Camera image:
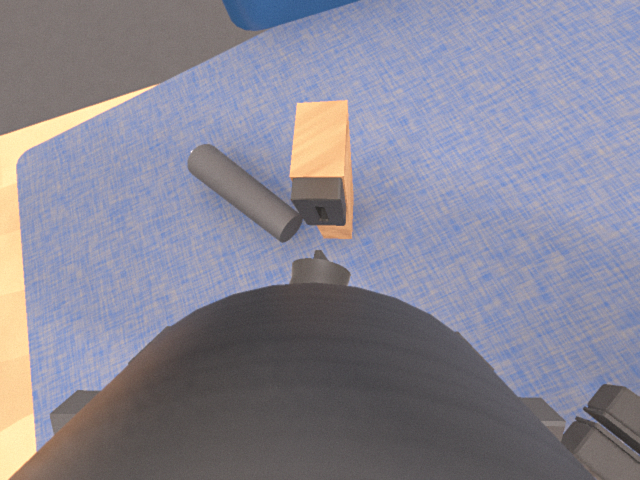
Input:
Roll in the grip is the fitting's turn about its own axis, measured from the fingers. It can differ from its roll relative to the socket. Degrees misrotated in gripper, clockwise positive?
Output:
-18°
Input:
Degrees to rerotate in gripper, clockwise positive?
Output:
+18°
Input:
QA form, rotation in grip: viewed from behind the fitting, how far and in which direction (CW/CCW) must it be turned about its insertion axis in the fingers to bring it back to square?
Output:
18° CW
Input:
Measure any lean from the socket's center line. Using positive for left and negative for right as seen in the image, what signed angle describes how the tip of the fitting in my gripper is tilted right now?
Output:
-5°
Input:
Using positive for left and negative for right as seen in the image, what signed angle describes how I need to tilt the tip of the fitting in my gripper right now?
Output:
5°
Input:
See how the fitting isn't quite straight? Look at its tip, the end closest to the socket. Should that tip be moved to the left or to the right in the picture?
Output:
Left
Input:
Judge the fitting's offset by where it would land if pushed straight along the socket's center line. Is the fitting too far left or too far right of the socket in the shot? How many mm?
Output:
Right, 2.0 mm
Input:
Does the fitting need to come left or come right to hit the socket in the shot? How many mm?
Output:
Left, 2.0 mm
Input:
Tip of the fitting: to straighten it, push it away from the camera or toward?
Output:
Toward
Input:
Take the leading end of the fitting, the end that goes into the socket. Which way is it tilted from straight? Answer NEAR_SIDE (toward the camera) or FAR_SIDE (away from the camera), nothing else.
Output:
FAR_SIDE
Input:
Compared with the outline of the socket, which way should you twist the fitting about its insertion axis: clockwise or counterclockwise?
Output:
Twist it clockwise.
